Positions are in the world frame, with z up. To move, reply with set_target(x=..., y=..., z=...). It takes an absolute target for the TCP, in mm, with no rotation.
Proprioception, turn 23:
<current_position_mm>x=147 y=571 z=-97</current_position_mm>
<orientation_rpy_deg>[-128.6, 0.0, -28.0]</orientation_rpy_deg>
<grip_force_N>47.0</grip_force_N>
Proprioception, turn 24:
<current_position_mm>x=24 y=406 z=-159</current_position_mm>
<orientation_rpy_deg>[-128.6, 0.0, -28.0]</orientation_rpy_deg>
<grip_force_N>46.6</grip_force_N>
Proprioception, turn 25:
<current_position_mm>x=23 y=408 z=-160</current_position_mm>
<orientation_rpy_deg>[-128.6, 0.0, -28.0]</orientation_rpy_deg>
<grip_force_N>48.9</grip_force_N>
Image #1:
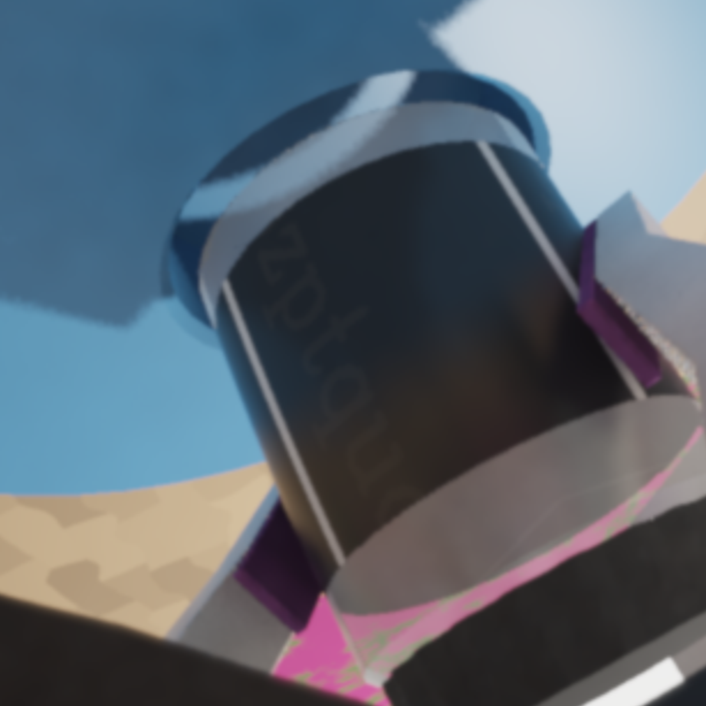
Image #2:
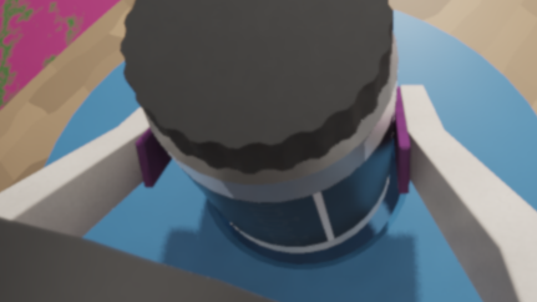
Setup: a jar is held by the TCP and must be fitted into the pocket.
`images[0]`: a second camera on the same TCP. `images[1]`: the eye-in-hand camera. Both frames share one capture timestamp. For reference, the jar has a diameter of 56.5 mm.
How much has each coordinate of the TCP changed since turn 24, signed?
x=-1 y=2 z=-1
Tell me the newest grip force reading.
48.9 N
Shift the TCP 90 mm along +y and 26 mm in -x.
set_target(x=-3, y=498, z=-160)
